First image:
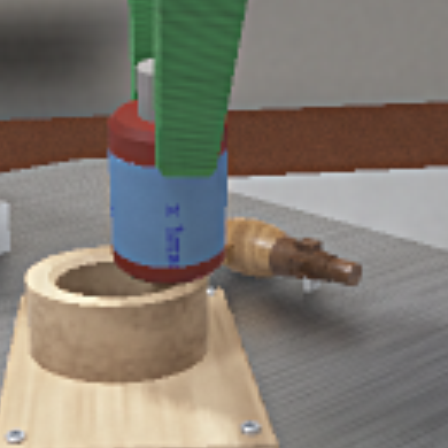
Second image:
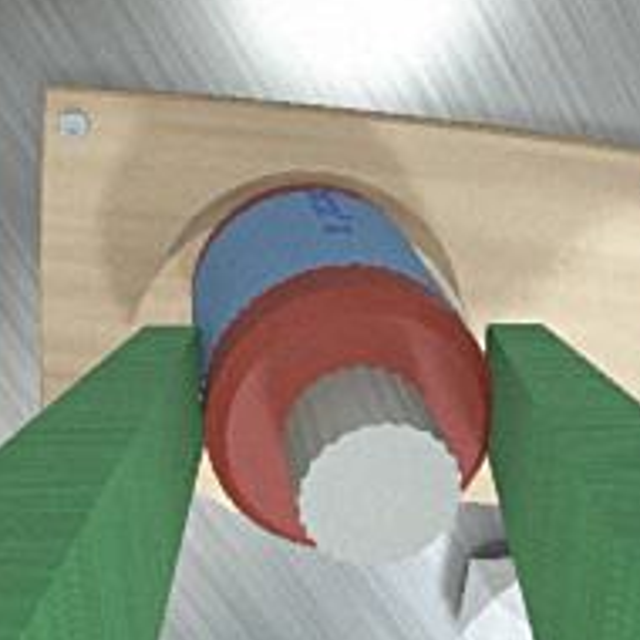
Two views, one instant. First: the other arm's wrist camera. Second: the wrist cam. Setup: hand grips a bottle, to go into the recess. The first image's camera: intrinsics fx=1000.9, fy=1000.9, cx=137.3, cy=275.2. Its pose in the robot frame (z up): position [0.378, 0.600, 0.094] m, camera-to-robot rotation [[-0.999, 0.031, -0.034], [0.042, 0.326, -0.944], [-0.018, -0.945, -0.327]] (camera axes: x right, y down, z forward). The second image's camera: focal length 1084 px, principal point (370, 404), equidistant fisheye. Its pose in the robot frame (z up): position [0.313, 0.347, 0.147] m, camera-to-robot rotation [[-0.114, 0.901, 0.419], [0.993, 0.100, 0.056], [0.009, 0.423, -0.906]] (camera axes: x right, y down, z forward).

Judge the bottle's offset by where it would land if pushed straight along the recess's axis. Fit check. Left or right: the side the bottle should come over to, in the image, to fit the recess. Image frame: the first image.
Left
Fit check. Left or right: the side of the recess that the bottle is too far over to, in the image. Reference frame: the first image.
Right
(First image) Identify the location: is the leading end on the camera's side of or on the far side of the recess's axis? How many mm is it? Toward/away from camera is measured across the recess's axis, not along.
1.4 mm to the far side
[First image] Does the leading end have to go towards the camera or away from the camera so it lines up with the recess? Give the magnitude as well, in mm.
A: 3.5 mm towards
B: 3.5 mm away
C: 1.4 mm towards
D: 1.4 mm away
C
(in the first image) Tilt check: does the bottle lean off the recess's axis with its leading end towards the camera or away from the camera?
Away
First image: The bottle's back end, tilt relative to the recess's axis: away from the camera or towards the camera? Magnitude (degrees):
10° towards
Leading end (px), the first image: (169, 260)
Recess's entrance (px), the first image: (117, 273)
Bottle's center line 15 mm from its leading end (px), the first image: (168, 210)
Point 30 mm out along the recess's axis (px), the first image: (114, 163)
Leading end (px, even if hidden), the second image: (302, 287)
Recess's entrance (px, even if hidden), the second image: (300, 374)
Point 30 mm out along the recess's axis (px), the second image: (287, 477)
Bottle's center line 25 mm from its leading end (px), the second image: (331, 364)
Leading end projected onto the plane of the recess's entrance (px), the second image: (303, 280)
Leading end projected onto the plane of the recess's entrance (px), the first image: (169, 270)
